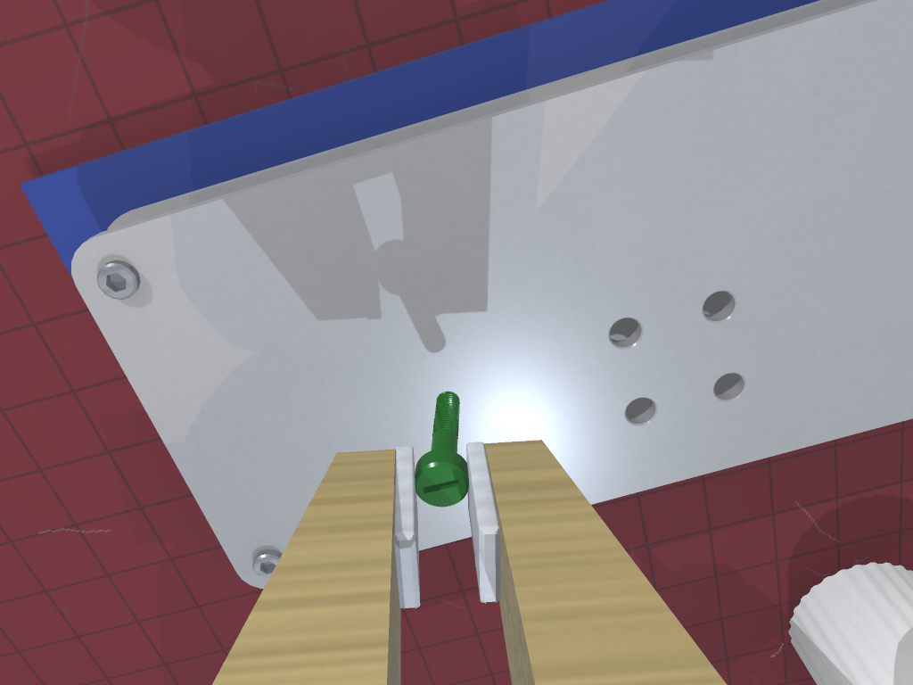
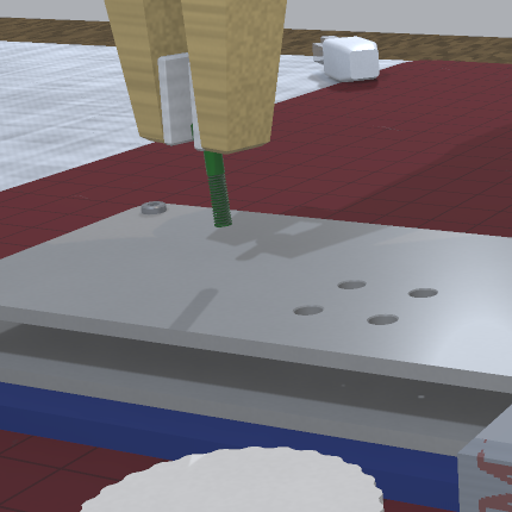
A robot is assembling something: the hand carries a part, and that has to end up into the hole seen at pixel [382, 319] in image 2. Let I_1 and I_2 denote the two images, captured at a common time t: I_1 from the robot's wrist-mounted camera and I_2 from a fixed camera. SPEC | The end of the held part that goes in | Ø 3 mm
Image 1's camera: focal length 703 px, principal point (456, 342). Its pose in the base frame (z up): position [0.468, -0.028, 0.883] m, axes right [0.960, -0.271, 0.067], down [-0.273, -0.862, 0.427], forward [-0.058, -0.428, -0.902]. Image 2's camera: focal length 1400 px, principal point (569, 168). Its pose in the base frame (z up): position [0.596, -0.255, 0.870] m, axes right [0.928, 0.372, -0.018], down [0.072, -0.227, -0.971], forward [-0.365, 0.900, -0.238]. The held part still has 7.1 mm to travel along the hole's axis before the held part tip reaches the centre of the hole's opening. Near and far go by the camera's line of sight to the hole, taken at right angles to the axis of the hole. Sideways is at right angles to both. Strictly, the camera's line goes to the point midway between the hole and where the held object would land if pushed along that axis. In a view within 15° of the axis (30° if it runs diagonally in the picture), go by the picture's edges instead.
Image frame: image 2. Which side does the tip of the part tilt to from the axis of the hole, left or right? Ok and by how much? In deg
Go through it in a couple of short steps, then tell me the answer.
Tip at (223, 225)
10 mm back along its center line: (214, 165)
If it were straight, that would be at (218, 166)
The difference has a component of 4.2 px left
At about 6.33 px/mm, that's 4.2 / 6.33 = 0.7 mm
Its back end leans asin(0.7 / 10) = 4° that way, so its tip points right
Answer: 4° right
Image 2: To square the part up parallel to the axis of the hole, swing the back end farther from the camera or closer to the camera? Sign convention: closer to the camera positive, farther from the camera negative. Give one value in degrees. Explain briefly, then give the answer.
If it were straight, the part would be seen about 75° from end-on
It's seen about 79° from end-on
Its back end leans 79 - 75 = 4° farther from the camera, so its tip points closer to the camera
Answer: 4
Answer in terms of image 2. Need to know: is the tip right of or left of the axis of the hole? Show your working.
Tip at (223, 225), hole at (382, 319)
Gap along the axis ≈ 7.1 mm
Pushed straight in, it lands at (226, 266)
Its miss has a component of 151.6 px left
Scale that way ≈ 6.54 px/mm
Offset = 151.6 / 6.54 = 23.2 mm
Answer: left
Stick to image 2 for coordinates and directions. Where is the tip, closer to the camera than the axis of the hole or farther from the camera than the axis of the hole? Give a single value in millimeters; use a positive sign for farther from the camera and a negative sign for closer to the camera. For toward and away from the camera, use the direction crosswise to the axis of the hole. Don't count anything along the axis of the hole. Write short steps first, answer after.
Image 2: tip at (223, 225), hole at (382, 319)
Image 1: tip at (448, 401), hole at (729, 387)
Let g be the gap along the axis, d the offset away from image 2's camera, and s the offset to the right in image 2
s ≈ -23.2 mm
In image 2 it looks 17.1 mm out along the axis: 0.94 g + 0.33 d + 0.02 s = 17.1
In image 1 it looks -18.8 mm out along the axis: 0.61 g - 0.78 d - 0.09 s = -18.8
Solving: g = 7.3 mm, d = 32.5 mm
Answer: 32.5
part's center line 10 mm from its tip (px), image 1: (444, 446)
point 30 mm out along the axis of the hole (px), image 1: (854, 531)
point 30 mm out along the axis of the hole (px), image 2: (372, 118)
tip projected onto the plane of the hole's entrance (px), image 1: (445, 374)
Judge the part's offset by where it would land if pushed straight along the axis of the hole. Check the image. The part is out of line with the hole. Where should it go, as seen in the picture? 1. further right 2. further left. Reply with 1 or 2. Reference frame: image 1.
1
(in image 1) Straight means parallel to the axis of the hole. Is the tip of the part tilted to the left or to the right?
The tip is tilted to the right.
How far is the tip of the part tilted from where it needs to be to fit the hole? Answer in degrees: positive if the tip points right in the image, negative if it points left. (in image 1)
+5°
